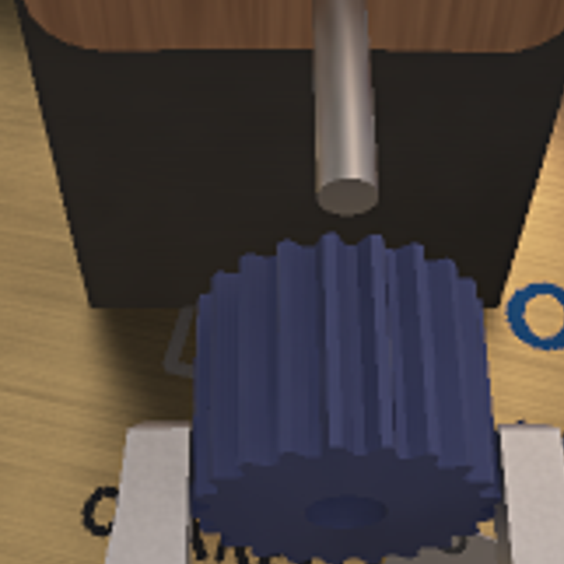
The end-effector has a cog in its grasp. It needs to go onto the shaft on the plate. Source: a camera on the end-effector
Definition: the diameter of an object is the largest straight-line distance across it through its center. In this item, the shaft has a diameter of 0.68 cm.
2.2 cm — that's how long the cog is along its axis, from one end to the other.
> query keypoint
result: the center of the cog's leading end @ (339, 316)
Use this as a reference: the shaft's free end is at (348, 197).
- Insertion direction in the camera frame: [0.00, -0.91, 0.41]
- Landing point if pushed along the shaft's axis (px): (335, 199)
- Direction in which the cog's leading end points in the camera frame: [0.00, -0.91, 0.43]
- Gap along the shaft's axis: 15.2 mm

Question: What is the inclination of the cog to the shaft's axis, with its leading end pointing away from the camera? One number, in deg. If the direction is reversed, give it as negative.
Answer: 1
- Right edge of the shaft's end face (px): (378, 196)
